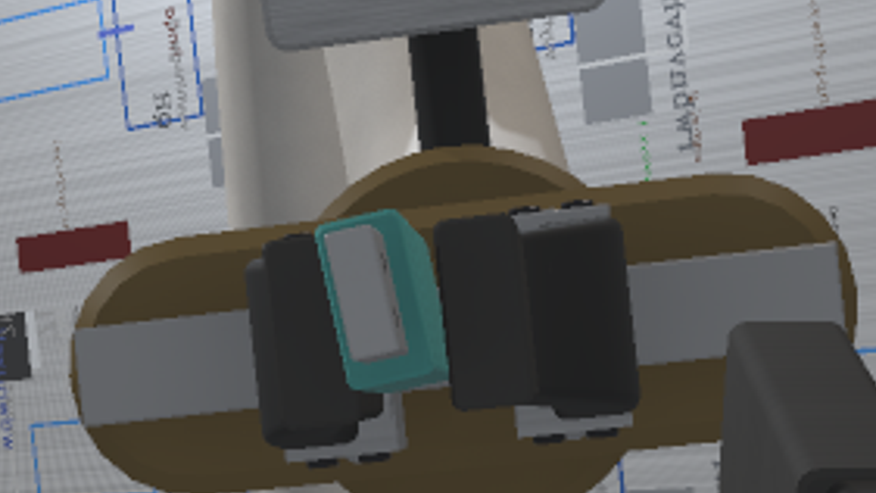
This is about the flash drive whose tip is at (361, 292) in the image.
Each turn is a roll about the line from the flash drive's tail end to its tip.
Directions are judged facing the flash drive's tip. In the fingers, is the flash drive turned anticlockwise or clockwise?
anticlockwise
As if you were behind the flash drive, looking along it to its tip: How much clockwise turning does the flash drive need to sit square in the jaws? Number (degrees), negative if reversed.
-6
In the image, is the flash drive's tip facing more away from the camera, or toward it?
toward
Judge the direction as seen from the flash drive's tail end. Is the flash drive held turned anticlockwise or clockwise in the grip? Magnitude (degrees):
clockwise, 6°
